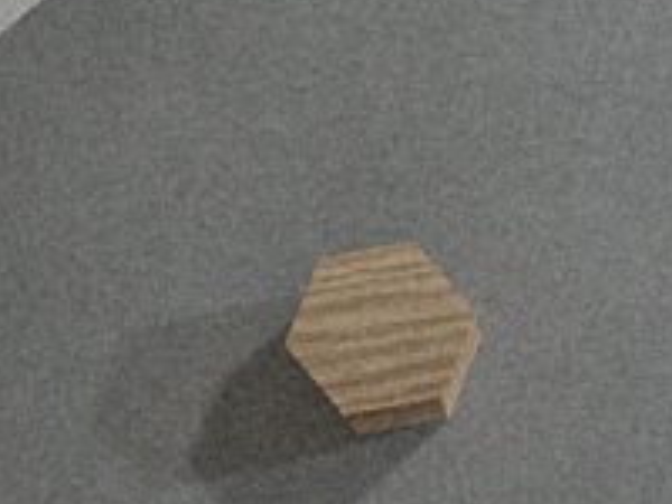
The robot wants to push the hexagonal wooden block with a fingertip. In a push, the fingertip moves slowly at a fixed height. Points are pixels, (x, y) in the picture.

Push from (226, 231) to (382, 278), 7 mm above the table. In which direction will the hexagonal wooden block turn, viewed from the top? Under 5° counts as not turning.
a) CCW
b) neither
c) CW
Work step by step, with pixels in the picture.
In the picture, it goes mostly right.
The center of mass is at (386, 339). Projected to the push's height, it's at (388, 343).
The push's line passes above the center of mass.
Pushing right, above the center of mass, turns it clockwise.
Answer: c
